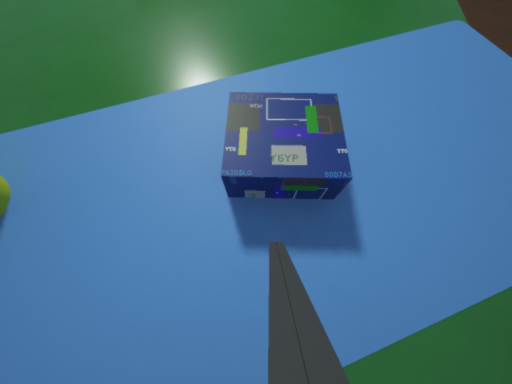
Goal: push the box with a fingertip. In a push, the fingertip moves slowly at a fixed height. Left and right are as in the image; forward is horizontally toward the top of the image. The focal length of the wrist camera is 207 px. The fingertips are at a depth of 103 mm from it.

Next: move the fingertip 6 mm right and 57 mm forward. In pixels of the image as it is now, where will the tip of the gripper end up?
(282, 153)

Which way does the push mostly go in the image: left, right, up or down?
up

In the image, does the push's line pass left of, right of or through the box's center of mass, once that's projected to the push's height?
Through it

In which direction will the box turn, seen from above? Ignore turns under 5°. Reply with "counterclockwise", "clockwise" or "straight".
straight
